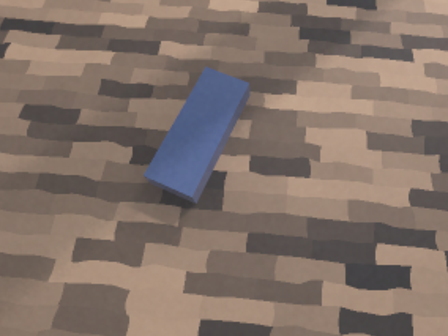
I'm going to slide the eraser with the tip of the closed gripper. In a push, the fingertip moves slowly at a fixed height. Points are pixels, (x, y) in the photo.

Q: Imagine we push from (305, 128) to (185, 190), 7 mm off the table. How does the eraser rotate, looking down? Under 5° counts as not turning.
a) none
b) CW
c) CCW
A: b
